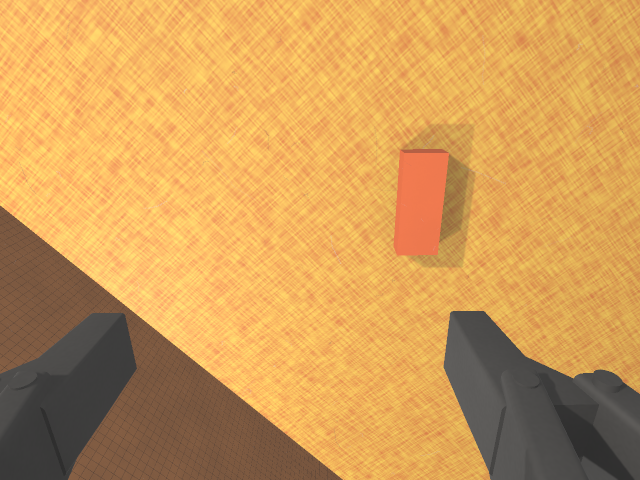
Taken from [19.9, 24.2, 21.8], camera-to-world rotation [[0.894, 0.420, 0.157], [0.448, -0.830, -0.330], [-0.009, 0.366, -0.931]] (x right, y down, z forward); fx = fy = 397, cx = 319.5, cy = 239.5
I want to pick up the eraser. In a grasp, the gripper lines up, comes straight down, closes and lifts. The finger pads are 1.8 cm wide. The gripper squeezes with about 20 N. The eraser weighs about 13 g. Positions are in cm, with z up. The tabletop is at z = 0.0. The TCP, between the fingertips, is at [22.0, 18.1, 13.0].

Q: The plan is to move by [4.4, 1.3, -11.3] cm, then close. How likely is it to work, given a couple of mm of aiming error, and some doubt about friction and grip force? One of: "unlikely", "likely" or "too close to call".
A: unlikely

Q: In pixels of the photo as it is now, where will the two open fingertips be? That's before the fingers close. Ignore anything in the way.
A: [311, 228] and [467, 227]

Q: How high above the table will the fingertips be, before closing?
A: 1.7 cm

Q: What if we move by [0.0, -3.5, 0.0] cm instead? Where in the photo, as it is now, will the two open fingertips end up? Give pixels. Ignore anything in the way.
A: [96, 431] and [379, 430]

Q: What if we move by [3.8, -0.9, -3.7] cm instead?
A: [266, 339] and [491, 337]

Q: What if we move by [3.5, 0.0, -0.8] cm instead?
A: [257, 371] and [539, 370]

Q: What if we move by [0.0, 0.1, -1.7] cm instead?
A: [158, 304] and [432, 302]

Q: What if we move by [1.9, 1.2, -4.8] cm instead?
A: [247, 261] and [470, 259]

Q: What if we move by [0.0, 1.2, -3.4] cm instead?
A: [186, 255] and [437, 253]
